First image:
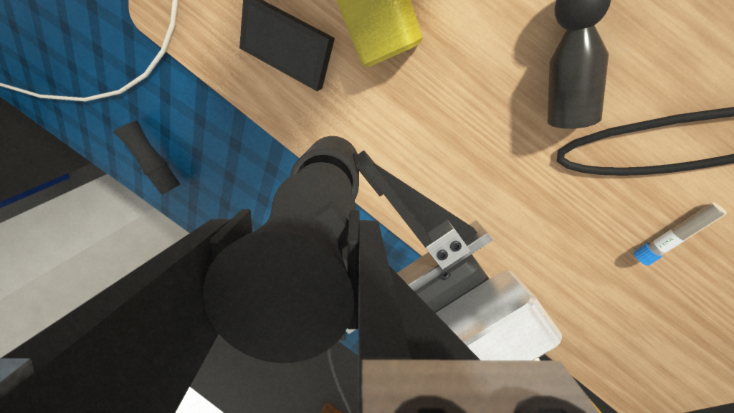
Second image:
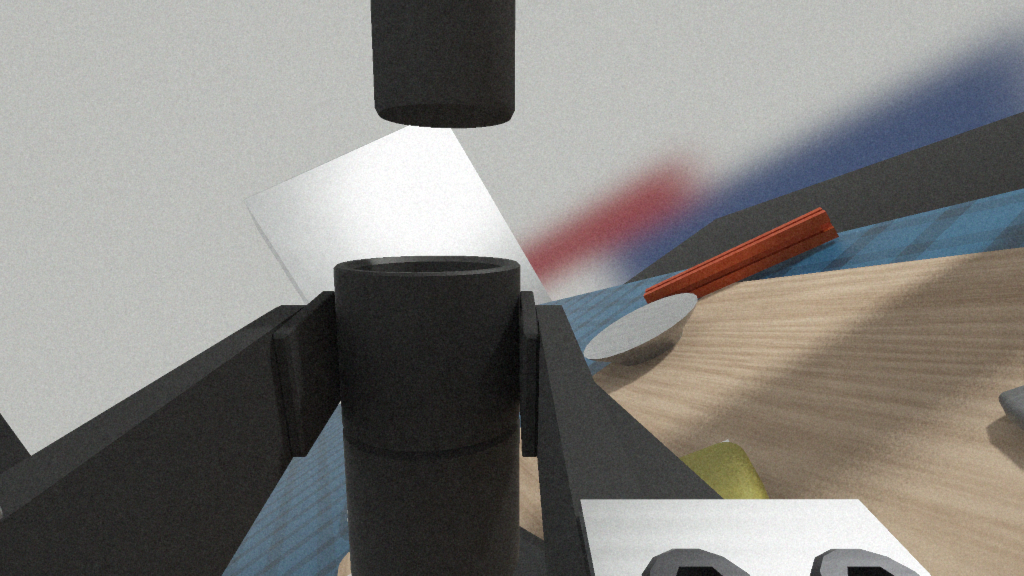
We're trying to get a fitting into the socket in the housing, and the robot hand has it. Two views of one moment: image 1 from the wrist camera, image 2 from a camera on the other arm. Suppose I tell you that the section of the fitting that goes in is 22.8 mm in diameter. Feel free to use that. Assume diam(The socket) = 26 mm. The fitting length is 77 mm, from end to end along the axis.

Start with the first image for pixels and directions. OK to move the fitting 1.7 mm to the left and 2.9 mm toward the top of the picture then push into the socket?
Not yet. That move goes the wrong way. Move the fitting 1.7 mm to the left and 2.9 mm toward the bottom of the picture. Then push it straight in.
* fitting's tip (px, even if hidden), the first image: (322, 191)
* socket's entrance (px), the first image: (324, 184)
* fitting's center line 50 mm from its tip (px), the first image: (302, 242)
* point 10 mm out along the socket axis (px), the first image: (321, 189)
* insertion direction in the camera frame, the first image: [-0.01, -0.31, 0.95]
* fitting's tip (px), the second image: (445, 117)
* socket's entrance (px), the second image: (429, 262)
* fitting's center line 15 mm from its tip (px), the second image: (444, 19)
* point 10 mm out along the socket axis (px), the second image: (427, 203)
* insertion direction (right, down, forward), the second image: [0.00, 0.99, 0.17]
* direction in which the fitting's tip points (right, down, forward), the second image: [0.00, 0.99, 0.17]
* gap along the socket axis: 23.9 mm
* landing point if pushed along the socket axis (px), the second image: (448, 262)
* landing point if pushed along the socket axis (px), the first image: (327, 177)
